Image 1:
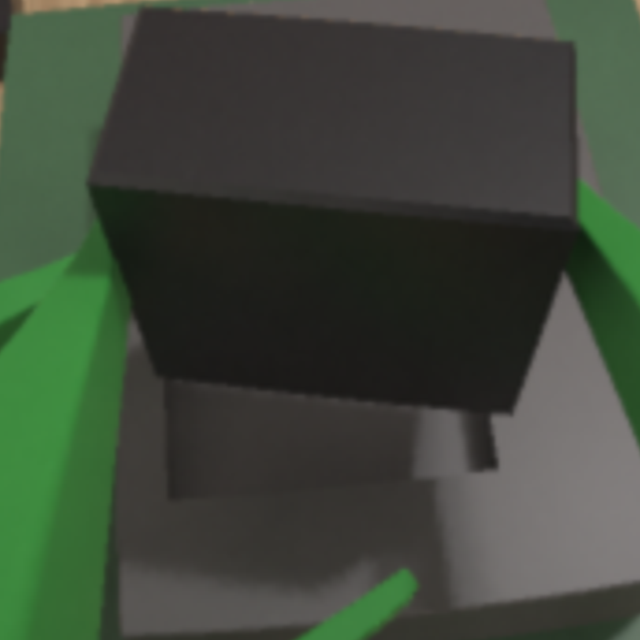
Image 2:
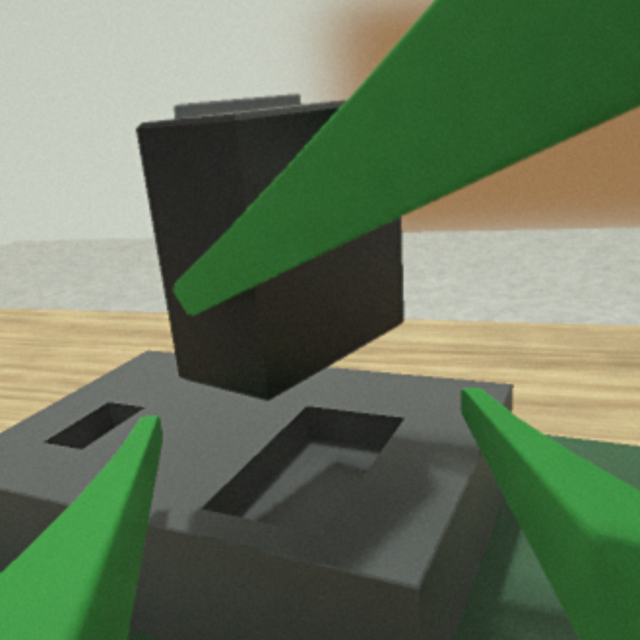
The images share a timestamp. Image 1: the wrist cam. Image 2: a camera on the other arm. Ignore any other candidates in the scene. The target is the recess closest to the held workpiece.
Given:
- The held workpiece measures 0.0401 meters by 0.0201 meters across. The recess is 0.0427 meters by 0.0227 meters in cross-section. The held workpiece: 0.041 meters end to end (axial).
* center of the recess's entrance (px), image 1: (326, 406)
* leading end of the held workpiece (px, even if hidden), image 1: (343, 321)
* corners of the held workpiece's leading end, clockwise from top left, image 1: (195, 236), (512, 268), (505, 411), (165, 374)
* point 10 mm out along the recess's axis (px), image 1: (325, 375)
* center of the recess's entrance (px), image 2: (312, 459)
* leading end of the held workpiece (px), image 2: (299, 351)
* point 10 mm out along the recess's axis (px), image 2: (308, 411)
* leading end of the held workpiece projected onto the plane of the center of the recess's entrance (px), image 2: (308, 451)
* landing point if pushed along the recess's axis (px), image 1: (343, 391)
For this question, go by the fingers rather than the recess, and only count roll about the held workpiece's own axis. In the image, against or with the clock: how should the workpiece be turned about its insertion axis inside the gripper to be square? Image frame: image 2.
against the clock
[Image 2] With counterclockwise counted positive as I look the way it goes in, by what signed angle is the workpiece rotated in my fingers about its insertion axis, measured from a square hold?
-13°
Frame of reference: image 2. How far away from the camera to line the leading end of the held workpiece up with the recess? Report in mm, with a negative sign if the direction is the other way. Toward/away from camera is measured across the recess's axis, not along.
-3.1
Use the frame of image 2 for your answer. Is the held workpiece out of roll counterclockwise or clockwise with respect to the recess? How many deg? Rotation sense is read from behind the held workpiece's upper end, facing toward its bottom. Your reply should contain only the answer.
13° clockwise
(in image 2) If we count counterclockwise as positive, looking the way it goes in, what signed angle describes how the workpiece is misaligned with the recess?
-13°
